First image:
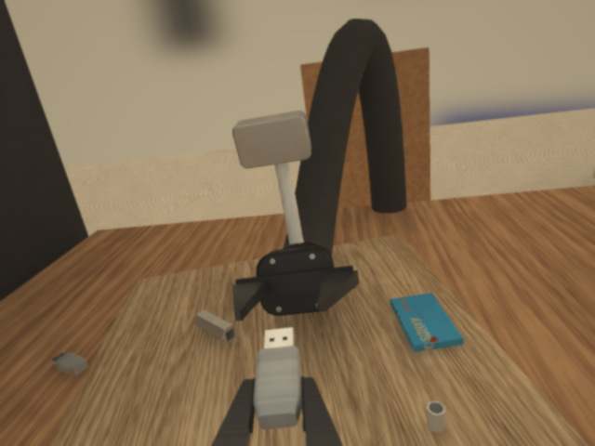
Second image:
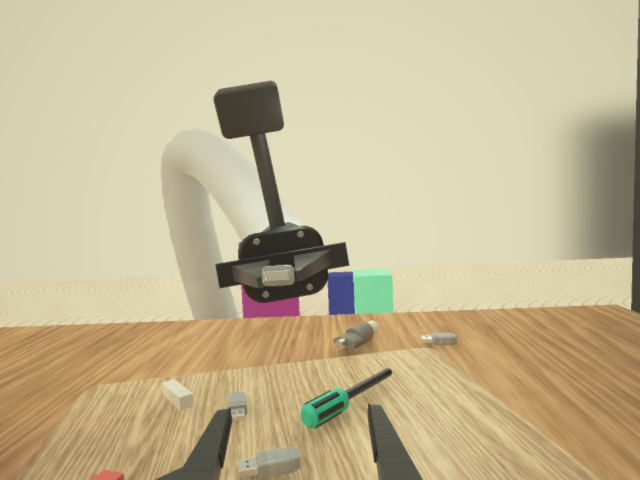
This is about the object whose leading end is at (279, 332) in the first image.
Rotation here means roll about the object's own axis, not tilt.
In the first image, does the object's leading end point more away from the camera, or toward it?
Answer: away
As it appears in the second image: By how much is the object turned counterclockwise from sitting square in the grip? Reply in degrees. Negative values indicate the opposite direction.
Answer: -7
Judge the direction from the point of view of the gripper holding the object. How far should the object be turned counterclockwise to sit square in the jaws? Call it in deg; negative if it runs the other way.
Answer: -7
